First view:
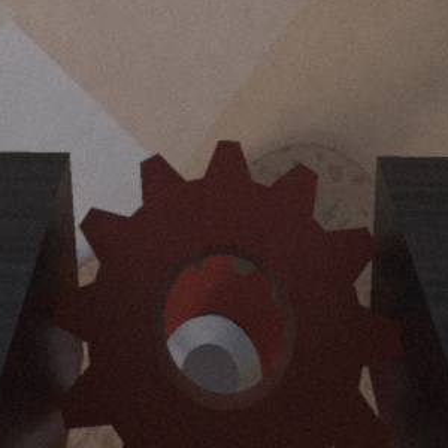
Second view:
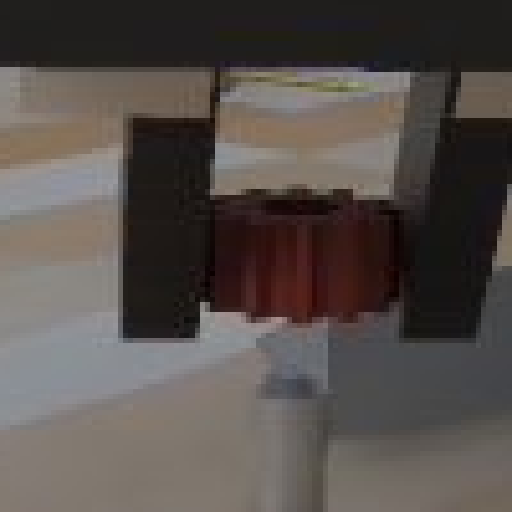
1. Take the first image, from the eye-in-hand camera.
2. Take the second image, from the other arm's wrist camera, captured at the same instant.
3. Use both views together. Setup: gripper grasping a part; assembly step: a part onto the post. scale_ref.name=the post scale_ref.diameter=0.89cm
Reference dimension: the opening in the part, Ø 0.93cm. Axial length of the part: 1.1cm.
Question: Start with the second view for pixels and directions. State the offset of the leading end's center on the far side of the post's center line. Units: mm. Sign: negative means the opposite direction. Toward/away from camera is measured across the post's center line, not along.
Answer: 4.3
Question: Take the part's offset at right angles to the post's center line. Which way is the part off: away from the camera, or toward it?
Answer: away
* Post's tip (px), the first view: (209, 378)
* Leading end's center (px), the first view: (223, 321)
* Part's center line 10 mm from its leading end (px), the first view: (223, 323)
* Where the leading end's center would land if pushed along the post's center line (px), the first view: (223, 320)
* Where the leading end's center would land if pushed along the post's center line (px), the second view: (296, 362)
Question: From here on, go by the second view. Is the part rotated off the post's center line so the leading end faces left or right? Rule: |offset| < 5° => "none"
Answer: none
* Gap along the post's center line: 7.2 mm
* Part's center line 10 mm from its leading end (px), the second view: (300, 212)
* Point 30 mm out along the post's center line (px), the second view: (295, 107)
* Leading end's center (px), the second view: (298, 299)
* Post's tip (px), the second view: (288, 372)
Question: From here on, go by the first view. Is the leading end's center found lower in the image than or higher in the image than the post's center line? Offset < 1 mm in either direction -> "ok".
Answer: Higher
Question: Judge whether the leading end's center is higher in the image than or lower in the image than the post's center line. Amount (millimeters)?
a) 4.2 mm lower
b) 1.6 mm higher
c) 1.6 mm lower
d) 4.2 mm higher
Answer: d
